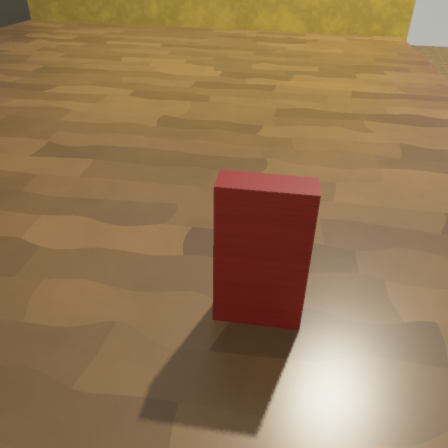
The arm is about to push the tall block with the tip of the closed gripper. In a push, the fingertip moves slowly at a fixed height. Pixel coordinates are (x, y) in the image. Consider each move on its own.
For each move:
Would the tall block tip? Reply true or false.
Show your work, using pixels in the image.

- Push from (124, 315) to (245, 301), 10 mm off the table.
Center of mass: (261, 254)
The push is 10 mm up, and the edge of the base is 20 mm past the center of mass.
Tipping takes table friction over about 2.0, and most tables have less.
Answer: false

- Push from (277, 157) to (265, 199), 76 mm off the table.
Center of mass: (261, 254)
The push is 76 mm up, and the edge of the base is 9 mm past the center of mass.
Tipping takes table friction over about 0.1, and most tables have more.
Answer: true
